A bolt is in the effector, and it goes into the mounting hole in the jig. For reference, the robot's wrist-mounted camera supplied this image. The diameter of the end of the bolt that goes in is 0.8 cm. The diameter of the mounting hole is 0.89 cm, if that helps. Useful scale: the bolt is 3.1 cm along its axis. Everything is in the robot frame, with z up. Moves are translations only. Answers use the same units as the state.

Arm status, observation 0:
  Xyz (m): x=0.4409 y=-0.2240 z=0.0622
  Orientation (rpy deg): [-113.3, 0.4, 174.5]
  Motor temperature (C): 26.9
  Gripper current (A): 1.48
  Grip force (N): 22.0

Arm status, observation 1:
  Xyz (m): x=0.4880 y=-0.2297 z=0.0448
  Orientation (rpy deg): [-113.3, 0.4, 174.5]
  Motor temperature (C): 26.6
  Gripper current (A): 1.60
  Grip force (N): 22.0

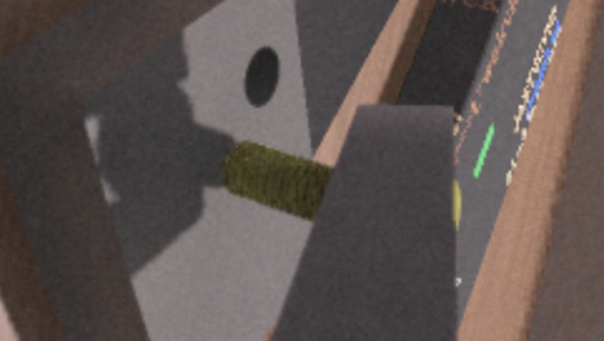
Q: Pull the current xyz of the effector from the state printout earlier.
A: x=0.4880 y=-0.2297 z=0.0448

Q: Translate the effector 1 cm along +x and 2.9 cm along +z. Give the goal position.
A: x=0.4980 y=-0.2297 z=0.0738

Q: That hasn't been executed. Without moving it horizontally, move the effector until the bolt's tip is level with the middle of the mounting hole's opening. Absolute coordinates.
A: x=0.4880 y=-0.2297 z=0.0427
